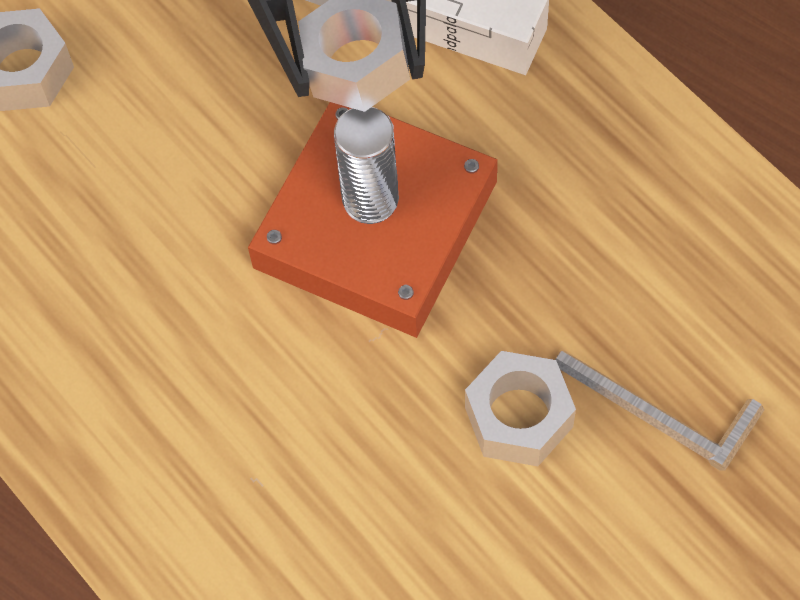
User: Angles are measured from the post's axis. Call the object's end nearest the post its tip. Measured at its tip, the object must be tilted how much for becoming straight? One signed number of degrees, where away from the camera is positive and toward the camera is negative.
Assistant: +4°

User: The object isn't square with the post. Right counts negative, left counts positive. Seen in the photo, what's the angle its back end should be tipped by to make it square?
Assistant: -6°

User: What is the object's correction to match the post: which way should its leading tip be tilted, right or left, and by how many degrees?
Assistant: Left, 6 degrees

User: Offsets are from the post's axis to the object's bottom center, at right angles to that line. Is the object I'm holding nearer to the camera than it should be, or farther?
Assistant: It's farther than it should be.

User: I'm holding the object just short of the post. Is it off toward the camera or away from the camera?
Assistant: It's off away from the camera.
